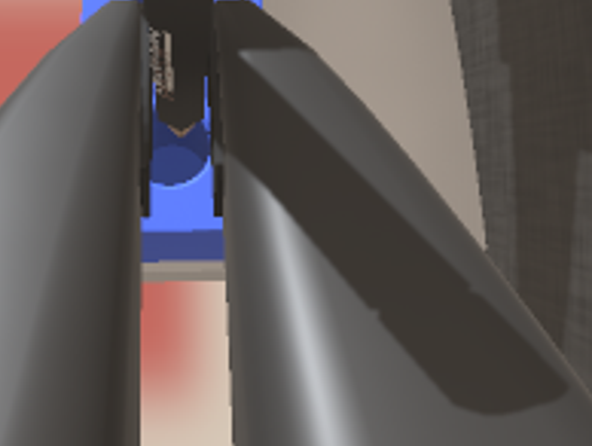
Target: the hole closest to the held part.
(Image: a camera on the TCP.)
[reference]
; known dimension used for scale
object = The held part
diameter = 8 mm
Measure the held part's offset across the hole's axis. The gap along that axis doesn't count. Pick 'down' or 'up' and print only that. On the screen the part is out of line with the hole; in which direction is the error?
down
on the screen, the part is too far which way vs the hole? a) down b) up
a
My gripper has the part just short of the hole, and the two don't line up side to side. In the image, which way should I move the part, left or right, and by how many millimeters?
Left, 2 mm
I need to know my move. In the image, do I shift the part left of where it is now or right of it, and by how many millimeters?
Left of it, 2 mm
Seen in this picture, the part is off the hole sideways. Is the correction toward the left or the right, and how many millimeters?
Toward the left, 2 mm
